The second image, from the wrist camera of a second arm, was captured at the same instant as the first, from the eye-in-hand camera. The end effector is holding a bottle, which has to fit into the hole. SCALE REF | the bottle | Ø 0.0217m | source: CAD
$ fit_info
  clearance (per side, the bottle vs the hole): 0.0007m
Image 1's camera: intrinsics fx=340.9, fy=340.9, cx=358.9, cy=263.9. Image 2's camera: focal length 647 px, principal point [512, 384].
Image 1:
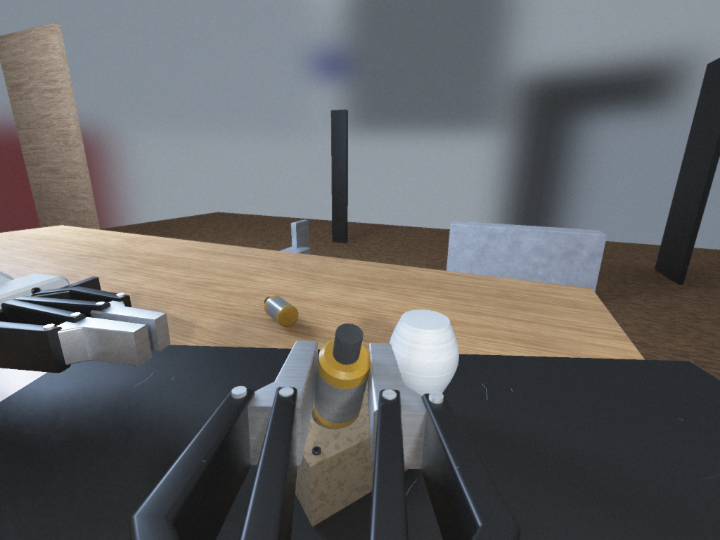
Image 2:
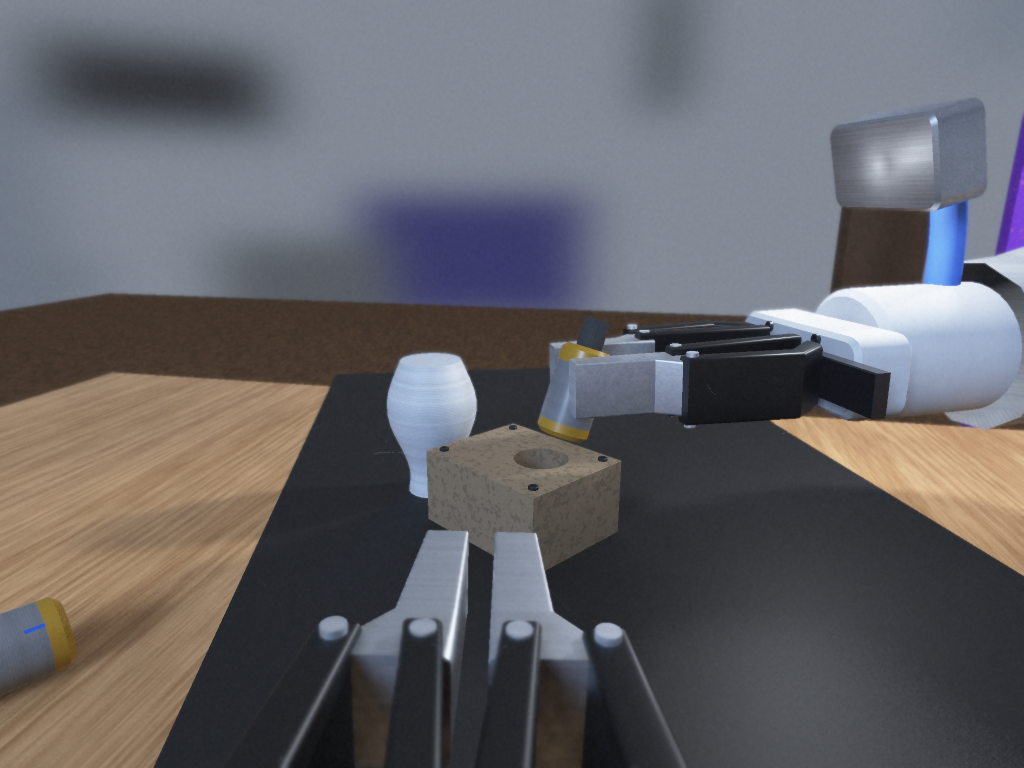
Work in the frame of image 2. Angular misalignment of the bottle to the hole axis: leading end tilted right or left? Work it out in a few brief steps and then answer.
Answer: Leading end at [560, 435]
50 mm back along its center line: [597, 320]
If it were straight, that would be at [563, 316]
The difference has a component of 35.0 px right
At about 2.48 px/mm, that's 35.0 / 2.48 = 14.1 mm
Its back end leans asin(14.1 / 50) = 16° that way, so its leading end points left
=> left
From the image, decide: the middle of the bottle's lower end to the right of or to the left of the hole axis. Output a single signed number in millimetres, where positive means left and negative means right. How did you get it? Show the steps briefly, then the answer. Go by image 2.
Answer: Leading end at [560, 435], hole at [541, 458]
Gap along the axis ≈ 9.2 mm
Pushed straight in, it lands at [560, 455]
Its miss has a component of 19.1 px right
Scale that way ≈ 2.38 px/mm
Offset = 19.1 / 2.38 = 8.0 mm
=> -8.0
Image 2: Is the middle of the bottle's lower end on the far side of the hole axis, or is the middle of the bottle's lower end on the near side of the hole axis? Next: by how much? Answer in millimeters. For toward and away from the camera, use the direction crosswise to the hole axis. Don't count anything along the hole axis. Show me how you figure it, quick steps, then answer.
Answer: Image 2: leading end at [560, 435], hole at [541, 458]
Image 1: leading end at [336, 408], hole at [335, 412]
Let g be the gap along the axis, d the offset away from image 2's camera, and s the offset to the right in image 2
s ≈ 8.0 mm
In image 2 it looks 9.8 mm out along the axis: 0.93 g + 0.38 d - 0.01 s = 9.8
In image 1 it looks 0.8 mm across the axis (right is positive): 0.95 d - 0.32 s = 0.8
Solving: g = 9.2 mm, d = 3.5 mm
=> far side, 3.5 mm
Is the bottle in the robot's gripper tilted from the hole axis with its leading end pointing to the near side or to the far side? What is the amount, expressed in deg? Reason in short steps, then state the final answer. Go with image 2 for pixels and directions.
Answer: If it were straight, the bottle would be seen about 70° from end-on
It's seen about 82° from end-on
Its back end leans 82 - 70 = 12° to the far side, so its leading end points to the near side
=> near side, 12°
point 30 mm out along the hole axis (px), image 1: [334, 359]
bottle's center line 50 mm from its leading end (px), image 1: [349, 333]
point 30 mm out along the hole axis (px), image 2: [542, 389]
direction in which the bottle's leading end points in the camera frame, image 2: [-0.30, 0.95, 0.08]
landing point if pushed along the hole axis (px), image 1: [336, 424]
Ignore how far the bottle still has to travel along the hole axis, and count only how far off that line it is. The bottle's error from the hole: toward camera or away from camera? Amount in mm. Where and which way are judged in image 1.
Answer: Toward camera, 8.7 mm.
